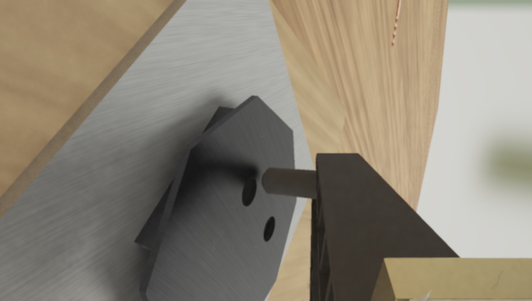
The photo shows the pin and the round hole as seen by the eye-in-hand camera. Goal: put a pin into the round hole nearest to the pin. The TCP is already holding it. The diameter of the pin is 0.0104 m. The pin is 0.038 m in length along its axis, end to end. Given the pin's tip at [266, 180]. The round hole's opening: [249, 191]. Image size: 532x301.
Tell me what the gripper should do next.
Swing the pin's rear end 7° down in the image and 7° away from the camera, pivoting on its tip. Move the pin 5.7 mm down in the image and 7.2 mm toward the camera. Then slide it straight in.
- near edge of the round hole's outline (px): [242, 190]
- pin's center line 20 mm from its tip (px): [313, 184]
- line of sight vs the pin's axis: 59°
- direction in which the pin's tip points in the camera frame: [-0.84, -0.03, 0.53]
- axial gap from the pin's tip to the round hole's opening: 2.3 mm
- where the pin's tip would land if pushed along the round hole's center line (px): [260, 179]
